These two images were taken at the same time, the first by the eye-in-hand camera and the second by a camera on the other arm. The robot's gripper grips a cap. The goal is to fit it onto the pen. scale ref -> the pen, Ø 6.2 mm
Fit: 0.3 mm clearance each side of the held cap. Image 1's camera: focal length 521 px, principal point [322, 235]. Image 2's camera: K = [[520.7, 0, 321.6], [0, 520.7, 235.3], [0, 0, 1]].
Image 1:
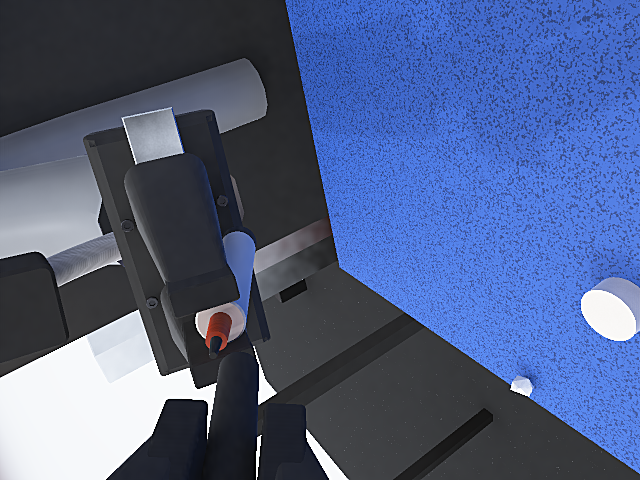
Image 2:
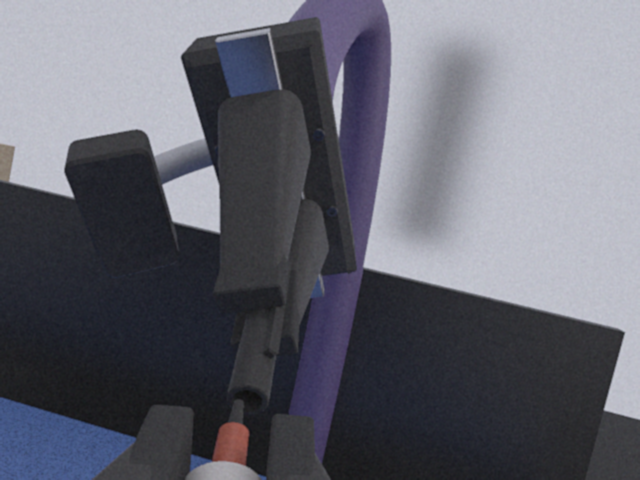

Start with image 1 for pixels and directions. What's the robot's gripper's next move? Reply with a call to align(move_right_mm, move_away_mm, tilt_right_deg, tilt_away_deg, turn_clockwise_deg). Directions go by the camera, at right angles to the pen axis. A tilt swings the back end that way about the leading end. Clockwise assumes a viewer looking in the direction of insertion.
align(-6.7, 1.4, -1, -2, 0)
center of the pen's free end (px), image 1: [213, 355]
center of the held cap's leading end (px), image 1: [239, 368]
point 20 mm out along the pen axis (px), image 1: [201, 404]
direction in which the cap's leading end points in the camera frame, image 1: [-0.09, -0.32, 0.94]
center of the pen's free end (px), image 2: [238, 402]
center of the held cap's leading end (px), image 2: [247, 401]
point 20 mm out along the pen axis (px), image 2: [249, 336]
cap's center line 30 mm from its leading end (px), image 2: [264, 315]
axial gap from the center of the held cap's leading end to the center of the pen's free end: 6.5 mm
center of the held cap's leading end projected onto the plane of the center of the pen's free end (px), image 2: [243, 425]
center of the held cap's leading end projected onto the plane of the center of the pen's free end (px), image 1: [241, 354]
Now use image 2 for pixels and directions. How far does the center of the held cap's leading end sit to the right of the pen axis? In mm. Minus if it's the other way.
1.7
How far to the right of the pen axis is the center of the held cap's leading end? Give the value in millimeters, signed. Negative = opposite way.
1.7
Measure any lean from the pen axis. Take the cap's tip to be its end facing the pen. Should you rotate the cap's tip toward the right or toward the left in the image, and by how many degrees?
Toward the right, 2°
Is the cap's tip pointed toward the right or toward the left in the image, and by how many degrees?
Toward the left, 2°
